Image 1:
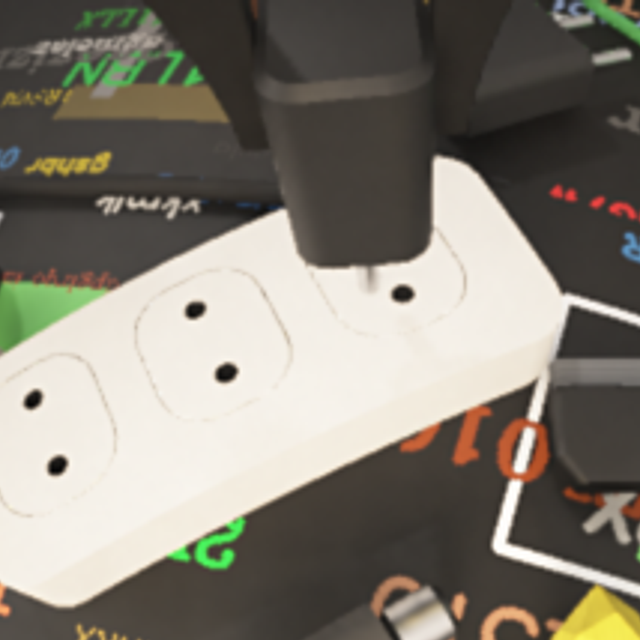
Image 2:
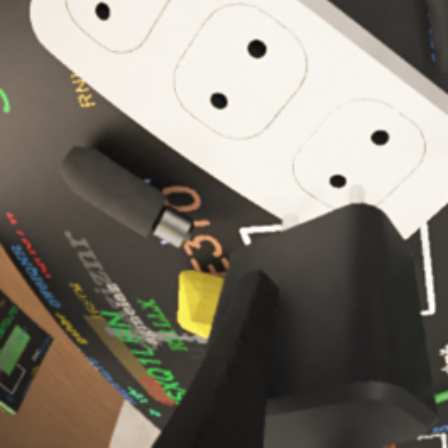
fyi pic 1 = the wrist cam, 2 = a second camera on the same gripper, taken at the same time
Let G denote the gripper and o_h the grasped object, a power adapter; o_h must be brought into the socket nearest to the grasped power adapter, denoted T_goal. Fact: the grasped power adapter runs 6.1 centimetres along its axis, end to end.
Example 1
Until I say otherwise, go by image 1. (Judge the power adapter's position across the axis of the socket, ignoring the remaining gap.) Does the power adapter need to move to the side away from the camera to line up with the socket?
Yes

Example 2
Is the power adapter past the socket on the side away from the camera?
No

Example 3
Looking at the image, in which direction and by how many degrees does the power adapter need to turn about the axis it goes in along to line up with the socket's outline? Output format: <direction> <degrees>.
counterclockwise 22

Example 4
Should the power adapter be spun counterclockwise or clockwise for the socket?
Counterclockwise

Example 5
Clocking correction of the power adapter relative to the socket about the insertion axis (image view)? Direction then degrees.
CCW 22 deg

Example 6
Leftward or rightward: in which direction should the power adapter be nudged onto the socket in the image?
Rightward
